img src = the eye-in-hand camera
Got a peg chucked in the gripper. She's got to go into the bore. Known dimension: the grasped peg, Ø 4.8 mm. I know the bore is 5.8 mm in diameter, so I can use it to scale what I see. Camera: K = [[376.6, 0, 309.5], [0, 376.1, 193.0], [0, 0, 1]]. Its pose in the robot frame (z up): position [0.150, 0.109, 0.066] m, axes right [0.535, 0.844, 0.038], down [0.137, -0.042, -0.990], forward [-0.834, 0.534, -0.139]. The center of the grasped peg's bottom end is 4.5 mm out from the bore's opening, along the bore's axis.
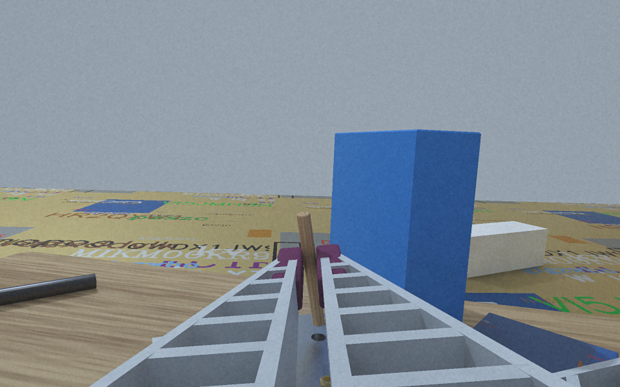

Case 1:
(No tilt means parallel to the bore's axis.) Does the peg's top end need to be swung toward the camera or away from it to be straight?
The top end needs to be swung away from the camera.
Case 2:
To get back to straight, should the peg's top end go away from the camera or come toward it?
Away
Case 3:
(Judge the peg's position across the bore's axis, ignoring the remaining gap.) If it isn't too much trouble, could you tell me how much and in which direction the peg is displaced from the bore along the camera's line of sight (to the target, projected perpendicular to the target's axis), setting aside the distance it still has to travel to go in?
2.3 mm away from the camera
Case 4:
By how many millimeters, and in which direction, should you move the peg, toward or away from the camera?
2.3 mm toward the camera
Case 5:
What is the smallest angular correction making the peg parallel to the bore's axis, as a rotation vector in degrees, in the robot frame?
[-13, -4, 0]
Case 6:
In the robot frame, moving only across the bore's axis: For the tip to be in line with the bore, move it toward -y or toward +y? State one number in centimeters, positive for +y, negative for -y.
-0.12
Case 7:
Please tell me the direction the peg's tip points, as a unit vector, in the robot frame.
[-0.06, 0.23, -0.97]
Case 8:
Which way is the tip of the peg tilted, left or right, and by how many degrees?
Right, 9 degrees
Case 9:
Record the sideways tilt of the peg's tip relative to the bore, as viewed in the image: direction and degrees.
Right, 9°
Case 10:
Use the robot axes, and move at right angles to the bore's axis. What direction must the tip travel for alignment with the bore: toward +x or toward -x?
+x
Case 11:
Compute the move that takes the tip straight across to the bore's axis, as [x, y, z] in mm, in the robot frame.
[2.0, -1.2, 0.0]
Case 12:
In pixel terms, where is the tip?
(318, 323)
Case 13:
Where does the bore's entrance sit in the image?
(318, 337)
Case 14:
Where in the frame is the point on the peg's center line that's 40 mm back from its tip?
(305, 229)
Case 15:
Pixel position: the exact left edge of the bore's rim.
(311, 336)
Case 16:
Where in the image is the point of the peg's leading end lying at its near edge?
(318, 327)
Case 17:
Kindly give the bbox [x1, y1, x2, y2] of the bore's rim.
[311, 333, 326, 341]
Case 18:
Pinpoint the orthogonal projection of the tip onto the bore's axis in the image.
(319, 326)
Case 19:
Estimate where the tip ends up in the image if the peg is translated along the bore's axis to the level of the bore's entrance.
(318, 334)
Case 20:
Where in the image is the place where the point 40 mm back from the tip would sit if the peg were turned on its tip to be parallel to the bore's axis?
(323, 222)
